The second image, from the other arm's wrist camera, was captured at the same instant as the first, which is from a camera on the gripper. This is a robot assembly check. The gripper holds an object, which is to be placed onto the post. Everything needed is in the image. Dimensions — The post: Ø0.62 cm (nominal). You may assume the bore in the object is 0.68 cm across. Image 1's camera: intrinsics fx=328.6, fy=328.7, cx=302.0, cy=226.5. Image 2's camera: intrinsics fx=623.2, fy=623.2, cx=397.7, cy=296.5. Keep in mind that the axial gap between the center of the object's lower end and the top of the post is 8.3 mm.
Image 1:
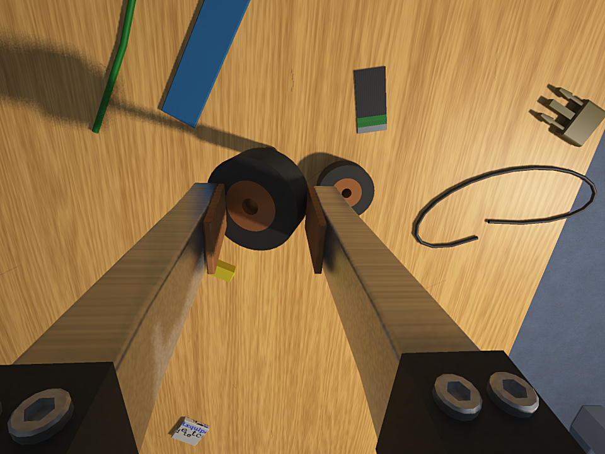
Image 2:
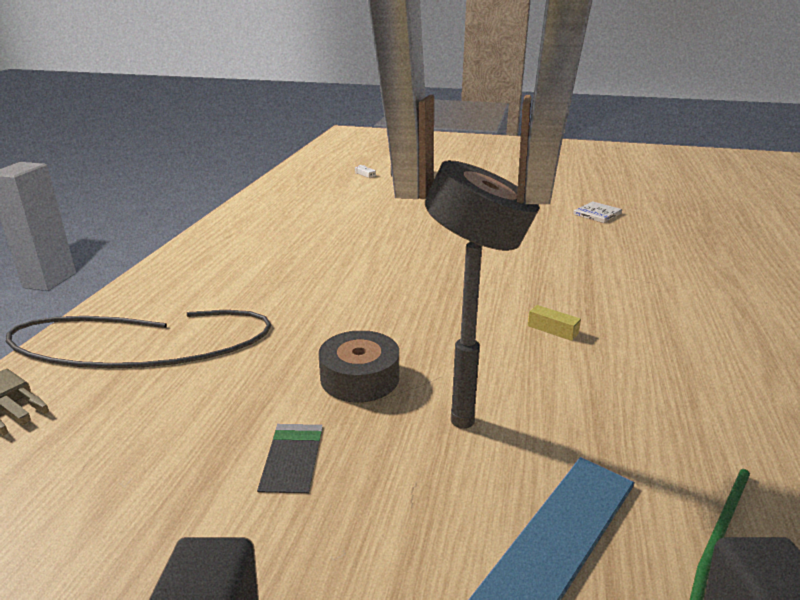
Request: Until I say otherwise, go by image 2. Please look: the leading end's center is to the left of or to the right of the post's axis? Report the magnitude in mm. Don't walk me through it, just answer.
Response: 1.4 mm left
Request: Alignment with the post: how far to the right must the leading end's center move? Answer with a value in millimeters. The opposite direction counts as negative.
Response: 1.4
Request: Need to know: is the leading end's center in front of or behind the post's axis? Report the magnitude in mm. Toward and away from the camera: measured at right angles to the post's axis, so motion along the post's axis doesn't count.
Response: 2.0 mm in front
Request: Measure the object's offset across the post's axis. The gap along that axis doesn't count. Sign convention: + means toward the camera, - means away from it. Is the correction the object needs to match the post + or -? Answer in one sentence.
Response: The correction is -.
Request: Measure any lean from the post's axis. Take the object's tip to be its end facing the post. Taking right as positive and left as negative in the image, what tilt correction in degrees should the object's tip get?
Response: 21°
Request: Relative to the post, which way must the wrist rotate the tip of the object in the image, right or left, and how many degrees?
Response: Right, 21 degrees
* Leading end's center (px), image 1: [266, 192]
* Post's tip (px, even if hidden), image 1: [264, 191]
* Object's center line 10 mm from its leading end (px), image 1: [256, 201]
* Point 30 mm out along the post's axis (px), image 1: [260, 216]
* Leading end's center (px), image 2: [471, 224]
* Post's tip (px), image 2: [474, 243]
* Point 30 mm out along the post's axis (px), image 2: [479, 163]
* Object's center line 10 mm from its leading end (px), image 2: [483, 199]
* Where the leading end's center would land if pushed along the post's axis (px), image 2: [470, 245]
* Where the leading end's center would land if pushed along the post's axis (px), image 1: [267, 186]
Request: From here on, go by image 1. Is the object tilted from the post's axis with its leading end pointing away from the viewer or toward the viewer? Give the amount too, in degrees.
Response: 7 degrees toward
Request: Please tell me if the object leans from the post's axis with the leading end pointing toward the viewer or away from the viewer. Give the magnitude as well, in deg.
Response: 7 degrees toward
